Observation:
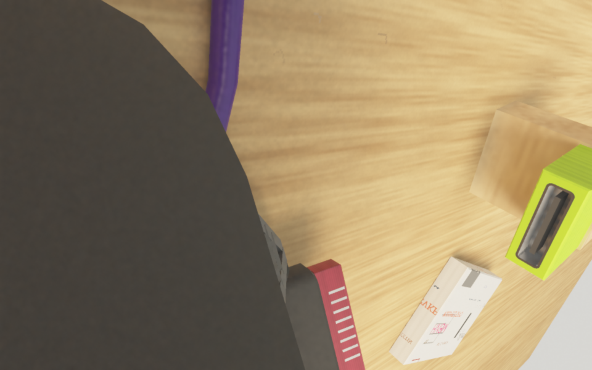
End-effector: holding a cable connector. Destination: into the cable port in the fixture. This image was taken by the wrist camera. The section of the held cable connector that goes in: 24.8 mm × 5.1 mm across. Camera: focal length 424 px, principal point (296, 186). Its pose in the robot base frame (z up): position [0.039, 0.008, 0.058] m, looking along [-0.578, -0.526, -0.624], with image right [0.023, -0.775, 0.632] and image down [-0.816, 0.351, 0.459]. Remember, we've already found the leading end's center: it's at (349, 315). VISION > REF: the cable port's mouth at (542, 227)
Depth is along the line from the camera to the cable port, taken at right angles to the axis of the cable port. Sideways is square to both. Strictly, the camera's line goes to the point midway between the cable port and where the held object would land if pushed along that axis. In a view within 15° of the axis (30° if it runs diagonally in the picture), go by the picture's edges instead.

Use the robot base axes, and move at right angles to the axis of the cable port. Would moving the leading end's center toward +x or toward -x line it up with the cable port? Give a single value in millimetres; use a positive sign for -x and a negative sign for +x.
0.0
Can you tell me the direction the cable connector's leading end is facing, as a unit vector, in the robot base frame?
[0.07, -0.96, 0.28]
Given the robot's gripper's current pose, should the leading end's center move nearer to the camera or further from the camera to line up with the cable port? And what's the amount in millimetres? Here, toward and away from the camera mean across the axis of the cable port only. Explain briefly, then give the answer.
Leading end at (349, 315), cable port at (542, 227)
Gap along the axis ≈ 63.6 mm
Pushed straight in, it lands at (503, 207)
Its miss has a component of 13.6 px further from the camera
Scale that way ≈ 3.05 px/mm
Offset = 13.6 / 3.05 = 4.5 mm
Final answer: Nearer, 4.5 mm
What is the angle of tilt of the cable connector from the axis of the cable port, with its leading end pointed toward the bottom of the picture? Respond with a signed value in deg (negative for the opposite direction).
13
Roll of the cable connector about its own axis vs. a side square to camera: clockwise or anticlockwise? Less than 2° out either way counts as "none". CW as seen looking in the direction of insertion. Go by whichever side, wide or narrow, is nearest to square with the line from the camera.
Clockwise
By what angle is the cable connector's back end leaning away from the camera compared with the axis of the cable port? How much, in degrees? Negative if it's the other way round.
12
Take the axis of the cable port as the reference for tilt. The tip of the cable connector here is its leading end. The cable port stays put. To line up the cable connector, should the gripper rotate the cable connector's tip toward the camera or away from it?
Rotate the tip 12° away from the camera.
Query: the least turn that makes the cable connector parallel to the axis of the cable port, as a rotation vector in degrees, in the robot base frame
[17, 0, -6]
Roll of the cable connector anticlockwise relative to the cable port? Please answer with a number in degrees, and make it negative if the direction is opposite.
31
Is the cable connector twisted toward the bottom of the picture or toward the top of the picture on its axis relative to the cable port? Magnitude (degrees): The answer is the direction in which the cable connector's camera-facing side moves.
Up, 31°
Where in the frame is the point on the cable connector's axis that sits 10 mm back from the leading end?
(305, 333)
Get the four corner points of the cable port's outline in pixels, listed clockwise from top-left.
(549, 184), (572, 195), (536, 267), (517, 255)
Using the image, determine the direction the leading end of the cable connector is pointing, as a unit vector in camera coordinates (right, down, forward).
[0.92, -0.27, 0.28]
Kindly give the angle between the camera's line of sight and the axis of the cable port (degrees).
35°
